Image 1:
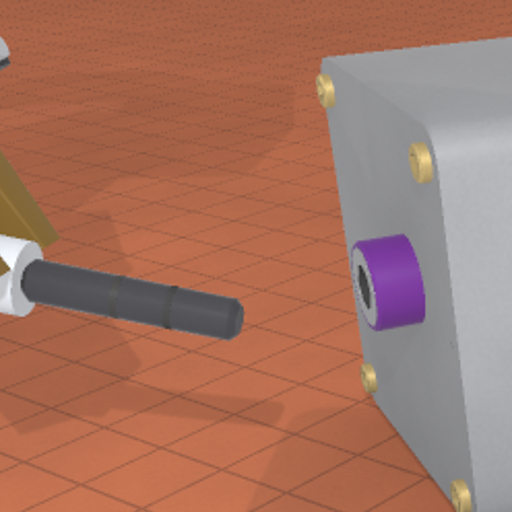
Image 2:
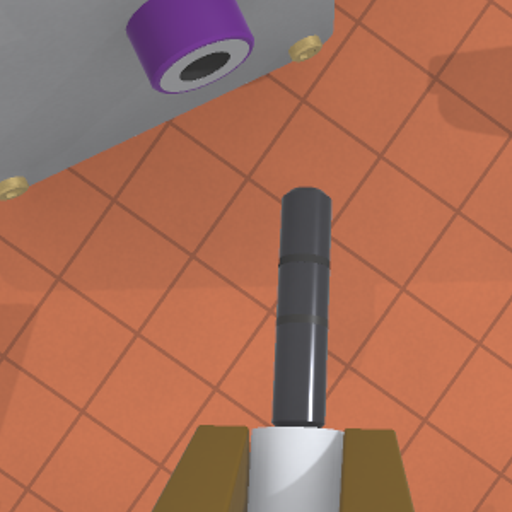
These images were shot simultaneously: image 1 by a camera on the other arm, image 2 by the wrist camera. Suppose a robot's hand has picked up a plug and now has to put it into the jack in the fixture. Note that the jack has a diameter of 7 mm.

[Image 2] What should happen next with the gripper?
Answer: Swing the plug's back end 26° right and 16° away from the camera, pivoting on its tip. Move the plug 5 mm left. Then push it straight in.
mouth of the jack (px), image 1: [364, 287]
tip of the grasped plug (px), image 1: [239, 320]
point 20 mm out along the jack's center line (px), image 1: [231, 310]
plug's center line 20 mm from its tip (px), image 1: [99, 293]
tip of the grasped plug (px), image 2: [307, 193]
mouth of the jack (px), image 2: [204, 66]
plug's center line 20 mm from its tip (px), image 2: [301, 348]
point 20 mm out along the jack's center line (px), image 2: [274, 211]
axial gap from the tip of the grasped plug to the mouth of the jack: 20 mm
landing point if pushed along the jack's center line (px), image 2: [238, 50]
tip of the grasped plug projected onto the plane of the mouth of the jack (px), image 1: [372, 296]
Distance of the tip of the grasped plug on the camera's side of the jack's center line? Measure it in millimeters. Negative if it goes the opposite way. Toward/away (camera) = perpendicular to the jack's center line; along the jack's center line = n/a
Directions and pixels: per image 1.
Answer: 4
